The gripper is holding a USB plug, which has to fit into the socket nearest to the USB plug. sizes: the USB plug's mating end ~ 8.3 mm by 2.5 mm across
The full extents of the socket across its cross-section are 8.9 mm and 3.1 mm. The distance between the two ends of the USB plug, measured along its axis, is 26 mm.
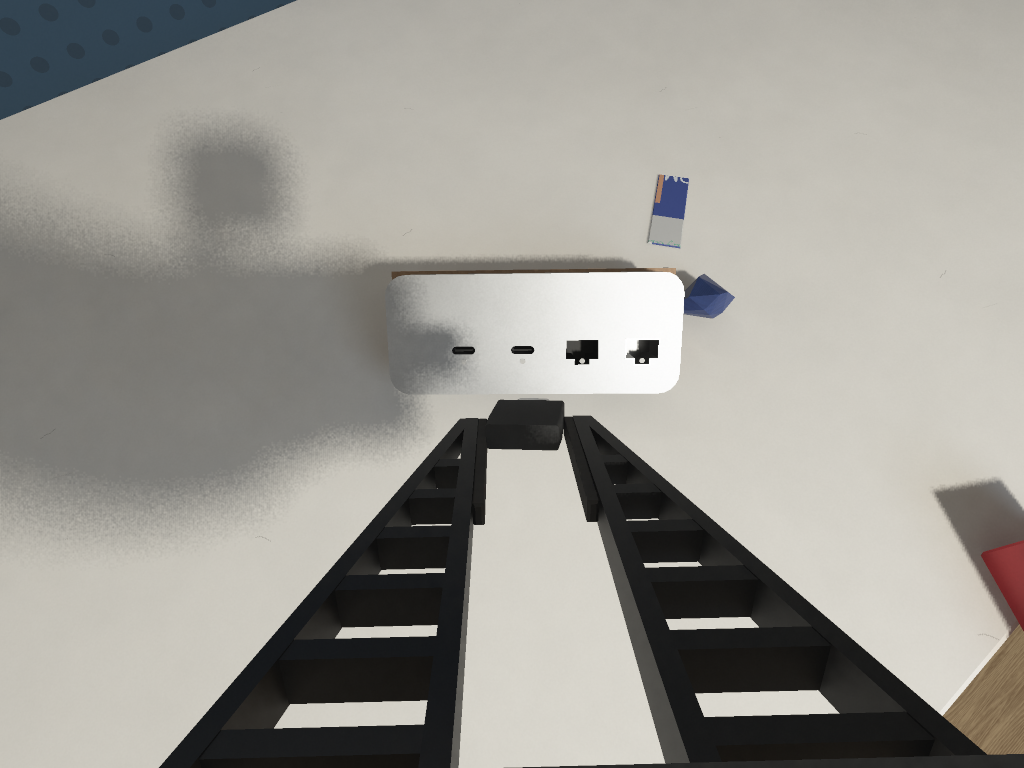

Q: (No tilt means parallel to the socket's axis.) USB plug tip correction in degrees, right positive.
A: -6
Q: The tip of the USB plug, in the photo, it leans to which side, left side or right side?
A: right
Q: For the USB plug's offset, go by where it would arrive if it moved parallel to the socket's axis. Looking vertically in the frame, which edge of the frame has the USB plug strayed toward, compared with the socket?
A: The bottom edge
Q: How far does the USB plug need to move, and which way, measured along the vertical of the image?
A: 0.9 mm toward the top
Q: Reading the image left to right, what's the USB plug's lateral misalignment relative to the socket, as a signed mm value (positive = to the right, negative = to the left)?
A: +2.7 mm
